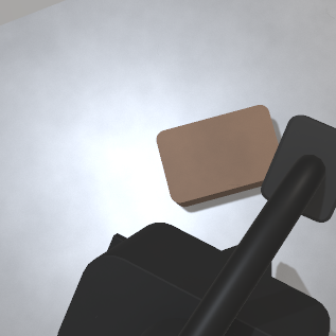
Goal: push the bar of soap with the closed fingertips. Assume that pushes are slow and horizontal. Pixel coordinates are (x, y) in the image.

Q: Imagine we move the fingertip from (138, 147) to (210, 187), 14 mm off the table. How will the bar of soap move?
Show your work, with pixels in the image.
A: In the image, it goes mostly right.
The center of mass is at (221, 156).
The push's line passes below the center of mass.
Pushing right, below the center of mass, turns it counterclockwise.
Answer: It slides, and turns counterclockwise by about 30° (seen from above).
